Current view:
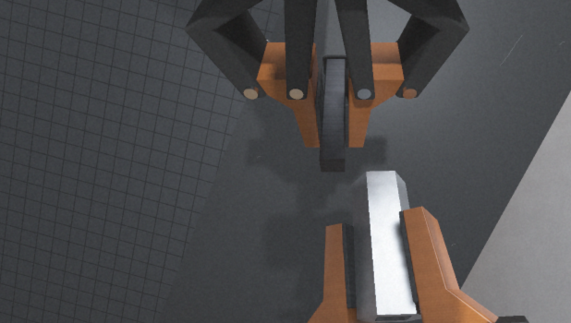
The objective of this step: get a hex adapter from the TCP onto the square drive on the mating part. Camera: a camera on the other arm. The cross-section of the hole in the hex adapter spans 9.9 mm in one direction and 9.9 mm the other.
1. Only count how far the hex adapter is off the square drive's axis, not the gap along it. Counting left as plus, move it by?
17 mm
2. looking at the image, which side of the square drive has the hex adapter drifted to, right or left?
right
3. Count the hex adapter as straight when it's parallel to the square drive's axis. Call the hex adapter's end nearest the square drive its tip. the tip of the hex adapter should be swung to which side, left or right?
right
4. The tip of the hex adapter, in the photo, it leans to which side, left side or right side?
left
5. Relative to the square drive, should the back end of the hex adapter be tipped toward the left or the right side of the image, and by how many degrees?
Toward the left side, 2 degrees
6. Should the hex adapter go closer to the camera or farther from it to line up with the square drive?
Closer
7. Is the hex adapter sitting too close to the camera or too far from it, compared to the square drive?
Too far
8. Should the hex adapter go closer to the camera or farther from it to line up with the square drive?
Closer
